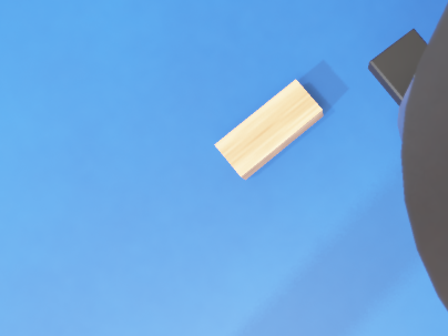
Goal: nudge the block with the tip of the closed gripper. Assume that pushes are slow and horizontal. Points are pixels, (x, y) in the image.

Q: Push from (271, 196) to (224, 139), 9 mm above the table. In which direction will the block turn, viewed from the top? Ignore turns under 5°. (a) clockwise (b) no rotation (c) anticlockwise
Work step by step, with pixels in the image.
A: In the image, it goes mostly up.
The center of mass is at (270, 130).
The push's line passes left of the center of mass.
Pushing up, left of the center of mass, turns it clockwise.
Answer: a
